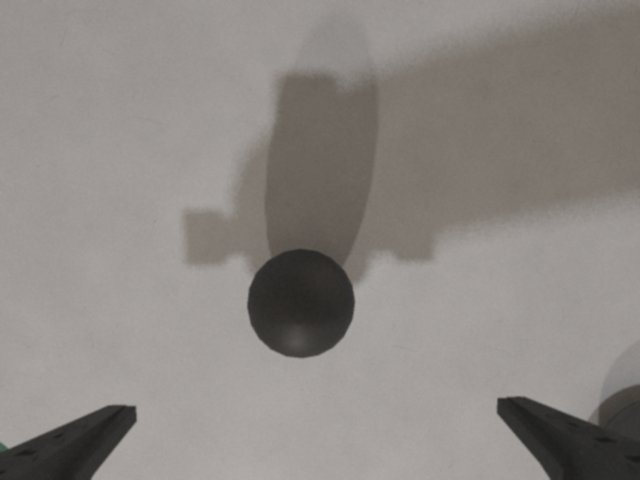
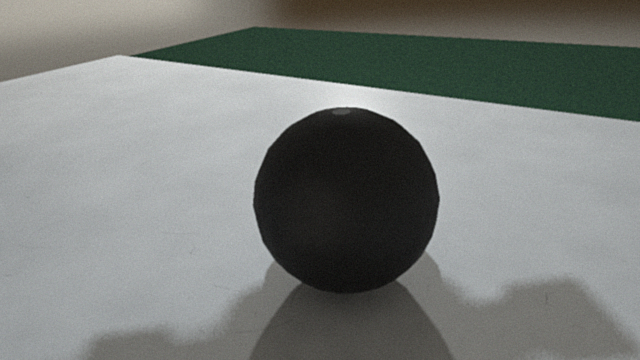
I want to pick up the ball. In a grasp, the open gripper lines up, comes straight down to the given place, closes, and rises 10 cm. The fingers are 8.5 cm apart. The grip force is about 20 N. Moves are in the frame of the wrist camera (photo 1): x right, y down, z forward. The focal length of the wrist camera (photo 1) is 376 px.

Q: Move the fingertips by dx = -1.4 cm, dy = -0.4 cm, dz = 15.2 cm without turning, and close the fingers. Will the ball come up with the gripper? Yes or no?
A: Yes
